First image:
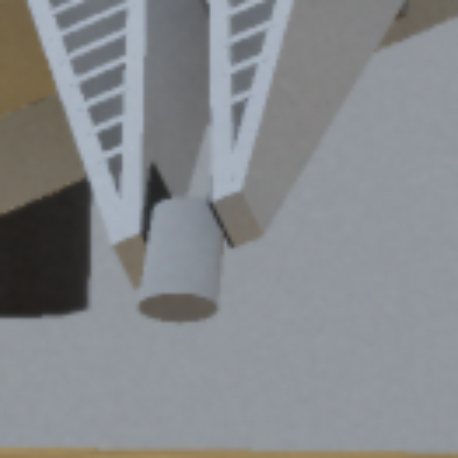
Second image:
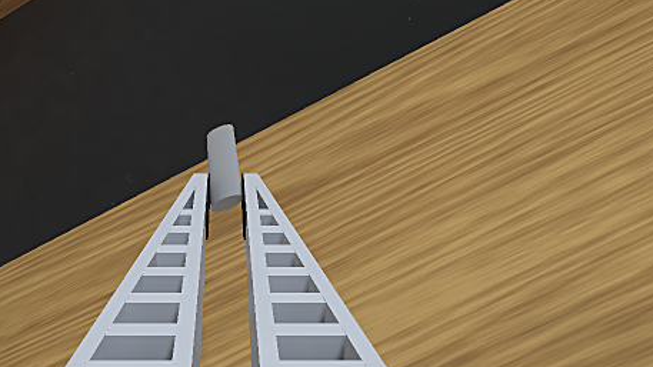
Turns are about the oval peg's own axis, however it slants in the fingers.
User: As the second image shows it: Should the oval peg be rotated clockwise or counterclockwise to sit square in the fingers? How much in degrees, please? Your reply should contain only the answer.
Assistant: 25.5° clockwise
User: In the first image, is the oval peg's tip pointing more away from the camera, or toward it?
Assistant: toward
